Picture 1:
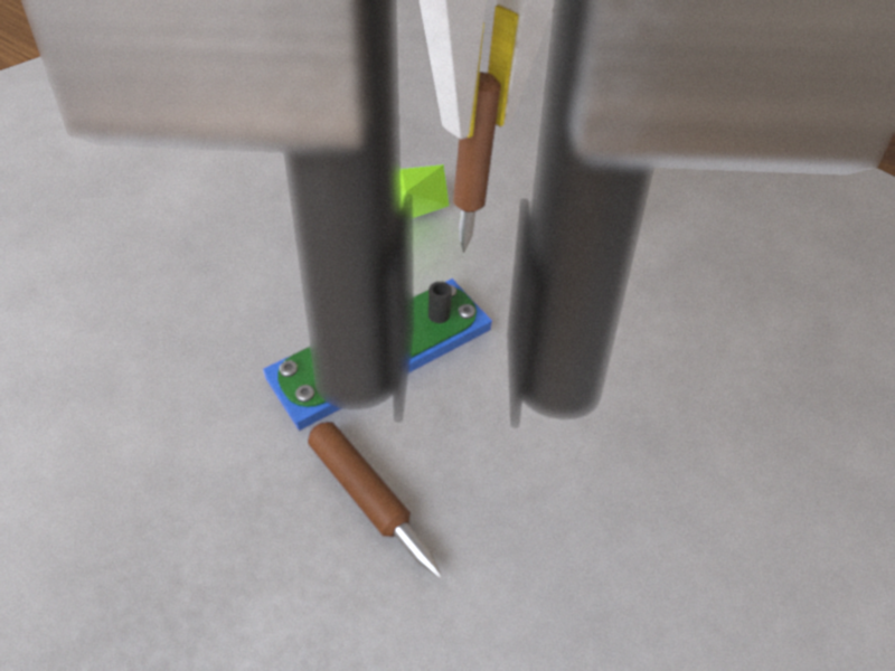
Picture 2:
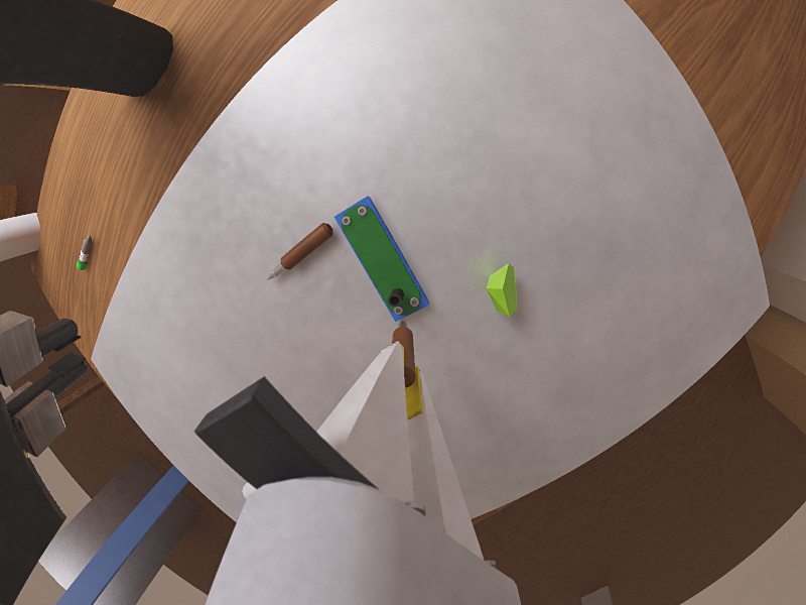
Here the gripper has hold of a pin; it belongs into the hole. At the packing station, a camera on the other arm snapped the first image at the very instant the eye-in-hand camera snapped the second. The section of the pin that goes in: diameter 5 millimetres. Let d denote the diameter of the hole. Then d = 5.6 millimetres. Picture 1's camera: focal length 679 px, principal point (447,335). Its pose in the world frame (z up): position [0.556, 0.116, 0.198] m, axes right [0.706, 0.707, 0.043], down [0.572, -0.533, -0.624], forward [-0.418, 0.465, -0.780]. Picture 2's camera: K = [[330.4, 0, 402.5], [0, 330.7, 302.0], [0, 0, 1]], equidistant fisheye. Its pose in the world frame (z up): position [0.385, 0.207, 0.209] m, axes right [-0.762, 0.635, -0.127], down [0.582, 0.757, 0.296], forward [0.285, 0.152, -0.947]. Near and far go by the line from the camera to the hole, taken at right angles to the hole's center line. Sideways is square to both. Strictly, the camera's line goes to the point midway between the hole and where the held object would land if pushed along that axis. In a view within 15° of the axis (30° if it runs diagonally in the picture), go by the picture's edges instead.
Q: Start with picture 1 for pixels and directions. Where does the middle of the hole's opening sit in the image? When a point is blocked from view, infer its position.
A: (440,289)
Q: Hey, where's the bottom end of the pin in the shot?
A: (463,252)
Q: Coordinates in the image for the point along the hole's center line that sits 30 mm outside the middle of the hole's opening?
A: (443,225)
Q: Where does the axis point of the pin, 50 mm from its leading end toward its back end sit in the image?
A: (478,115)
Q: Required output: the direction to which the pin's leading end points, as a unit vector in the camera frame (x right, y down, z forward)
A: [-0.07, 0.72, 0.69]
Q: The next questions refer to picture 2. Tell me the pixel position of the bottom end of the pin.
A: (402,320)
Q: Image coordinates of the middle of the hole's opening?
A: (394,300)
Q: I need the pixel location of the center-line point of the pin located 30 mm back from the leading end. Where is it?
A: (402,344)
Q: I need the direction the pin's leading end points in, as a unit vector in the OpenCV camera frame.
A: [0.00, -0.34, 0.94]
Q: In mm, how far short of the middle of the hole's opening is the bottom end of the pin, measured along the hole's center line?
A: 11.6 mm
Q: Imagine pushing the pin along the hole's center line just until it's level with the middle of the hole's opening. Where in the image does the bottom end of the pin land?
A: (405,314)
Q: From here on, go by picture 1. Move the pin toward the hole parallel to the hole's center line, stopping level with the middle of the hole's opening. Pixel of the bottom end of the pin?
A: (461,275)
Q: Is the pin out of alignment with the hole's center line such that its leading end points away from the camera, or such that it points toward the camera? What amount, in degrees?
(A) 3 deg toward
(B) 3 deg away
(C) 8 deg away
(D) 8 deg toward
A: D
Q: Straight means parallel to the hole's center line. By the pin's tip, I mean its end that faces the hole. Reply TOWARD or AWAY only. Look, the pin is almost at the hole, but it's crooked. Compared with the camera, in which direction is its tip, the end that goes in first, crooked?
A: TOWARD
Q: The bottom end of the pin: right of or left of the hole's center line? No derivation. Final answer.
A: right
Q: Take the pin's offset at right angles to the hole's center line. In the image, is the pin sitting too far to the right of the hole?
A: Yes
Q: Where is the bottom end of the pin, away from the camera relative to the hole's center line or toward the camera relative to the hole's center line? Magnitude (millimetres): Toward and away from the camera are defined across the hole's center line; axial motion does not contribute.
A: away, 7.6 mm
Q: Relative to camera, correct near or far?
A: Near
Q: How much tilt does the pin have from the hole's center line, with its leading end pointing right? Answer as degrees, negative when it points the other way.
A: -1
